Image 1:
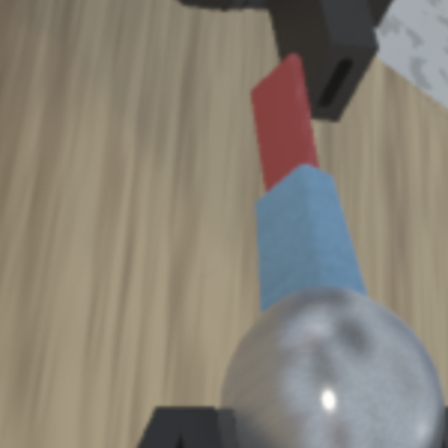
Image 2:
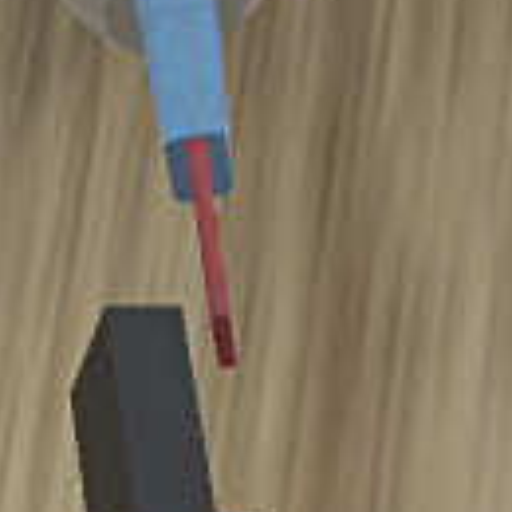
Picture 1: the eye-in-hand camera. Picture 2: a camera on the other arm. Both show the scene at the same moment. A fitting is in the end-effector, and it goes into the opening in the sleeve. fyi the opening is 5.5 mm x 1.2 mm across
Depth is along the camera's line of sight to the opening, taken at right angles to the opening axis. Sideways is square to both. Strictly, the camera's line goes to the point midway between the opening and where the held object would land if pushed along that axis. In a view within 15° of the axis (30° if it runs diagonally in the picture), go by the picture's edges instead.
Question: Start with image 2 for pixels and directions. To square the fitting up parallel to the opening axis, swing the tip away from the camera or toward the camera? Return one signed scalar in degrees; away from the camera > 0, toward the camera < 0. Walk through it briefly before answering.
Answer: Tip at (223, 342)
20 mm back along its center line: (183, 56)
If it were straight, that would be at (173, 52)
The difference has a component of 5.8 px away from the camera
At about 11.49 px/mm, that's 5.8 / 11.49 = 0.5 mm
Its back end leans asin(0.5 / 20) = 1° that way, so its tip points toward the camera
Answer: +1

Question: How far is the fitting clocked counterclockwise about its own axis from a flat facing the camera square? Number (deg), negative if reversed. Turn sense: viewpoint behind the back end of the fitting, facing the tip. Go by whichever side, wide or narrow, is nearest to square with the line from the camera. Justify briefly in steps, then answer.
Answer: Across its tip, its midline runs from (214, 344) to (233, 340)
Square to the camera, that would run from (214, 344) to (233, 341)
So it's rolled about 1° clockwise
Answer: -1

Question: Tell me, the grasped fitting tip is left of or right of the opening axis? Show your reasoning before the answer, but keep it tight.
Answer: Tip at (223, 342), opening at (123, 350)
Gap along the axis ≈ 0.2 mm
Pushed straight in, it lands at (224, 346)
Its miss has a component of 99.9 px right
Scale that way ≈ 19.8 px/mm
Offset = 99.9 / 19.8 = 5.0 mm
Answer: Right

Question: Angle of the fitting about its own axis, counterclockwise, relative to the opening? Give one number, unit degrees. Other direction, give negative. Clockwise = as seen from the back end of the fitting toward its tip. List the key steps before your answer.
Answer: Across its tip, its midline runs from (214, 344) to (233, 340)
Matched to the opening, that would run from (214, 342) to (233, 342)
So it's rolled about 21° clockwise
Answer: -21

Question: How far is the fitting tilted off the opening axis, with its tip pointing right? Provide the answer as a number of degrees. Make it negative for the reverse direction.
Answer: -1
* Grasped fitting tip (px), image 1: (274, 74)
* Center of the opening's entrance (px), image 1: (334, 83)
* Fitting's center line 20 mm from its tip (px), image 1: (308, 279)
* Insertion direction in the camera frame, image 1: [-0.03, -0.83, 0.56]
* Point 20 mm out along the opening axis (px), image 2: (80, 60)
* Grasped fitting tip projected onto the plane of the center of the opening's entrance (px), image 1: (274, 72)
